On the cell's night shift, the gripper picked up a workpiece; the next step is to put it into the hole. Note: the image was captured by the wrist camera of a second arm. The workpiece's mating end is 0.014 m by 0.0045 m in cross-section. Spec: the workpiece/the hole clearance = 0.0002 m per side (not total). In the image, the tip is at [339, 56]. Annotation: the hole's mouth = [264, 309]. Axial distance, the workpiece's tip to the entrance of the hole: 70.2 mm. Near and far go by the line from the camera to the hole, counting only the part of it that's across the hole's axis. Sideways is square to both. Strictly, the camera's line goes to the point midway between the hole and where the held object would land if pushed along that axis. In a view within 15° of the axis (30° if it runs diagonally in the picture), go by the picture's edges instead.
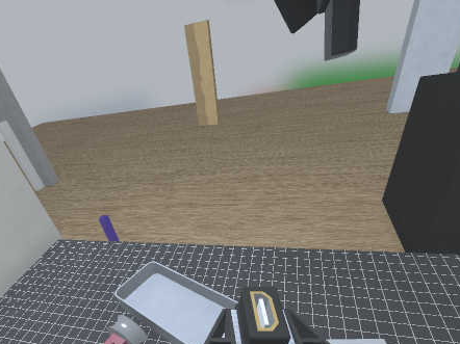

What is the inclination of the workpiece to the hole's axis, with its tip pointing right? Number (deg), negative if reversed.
15

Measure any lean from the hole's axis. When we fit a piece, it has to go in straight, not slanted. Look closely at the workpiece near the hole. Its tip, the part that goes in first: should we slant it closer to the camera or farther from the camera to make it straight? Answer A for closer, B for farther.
B

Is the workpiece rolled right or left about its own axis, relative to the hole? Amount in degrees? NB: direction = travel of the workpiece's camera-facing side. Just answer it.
left, 16°

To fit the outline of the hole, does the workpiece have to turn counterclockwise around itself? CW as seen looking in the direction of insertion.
yes

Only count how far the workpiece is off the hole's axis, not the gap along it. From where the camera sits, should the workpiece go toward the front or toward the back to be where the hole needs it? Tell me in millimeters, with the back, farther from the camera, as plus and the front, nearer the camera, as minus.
-9.9 mm

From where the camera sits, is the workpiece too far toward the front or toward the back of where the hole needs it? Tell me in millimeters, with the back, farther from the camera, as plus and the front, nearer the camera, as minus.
+9.9 mm

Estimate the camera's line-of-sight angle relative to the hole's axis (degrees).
41°

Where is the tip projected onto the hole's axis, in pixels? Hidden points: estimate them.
[327, 59]

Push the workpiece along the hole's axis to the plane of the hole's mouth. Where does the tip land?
[275, 291]

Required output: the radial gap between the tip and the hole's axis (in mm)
10.1 mm
